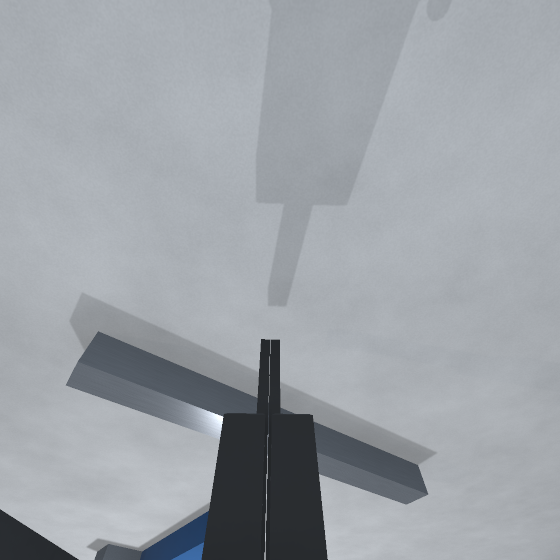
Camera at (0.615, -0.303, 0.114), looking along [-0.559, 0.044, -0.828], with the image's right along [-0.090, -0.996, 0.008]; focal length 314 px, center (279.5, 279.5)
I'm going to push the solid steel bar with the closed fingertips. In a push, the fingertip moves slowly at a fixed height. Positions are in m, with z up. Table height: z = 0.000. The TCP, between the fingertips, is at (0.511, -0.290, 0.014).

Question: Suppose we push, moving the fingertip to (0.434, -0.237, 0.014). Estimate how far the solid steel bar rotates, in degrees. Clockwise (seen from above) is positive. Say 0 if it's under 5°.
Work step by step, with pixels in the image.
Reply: The push goes from (270, 347) to (196, 444).
In the image, it goes mostly down.
The center of mass is at (280, 434). Projected to the push's height, it's at (281, 442).
The push's line passes left of the center of mass.
Pushing down, left of the center of mass, turns it counterclockwise.
Answer: -21
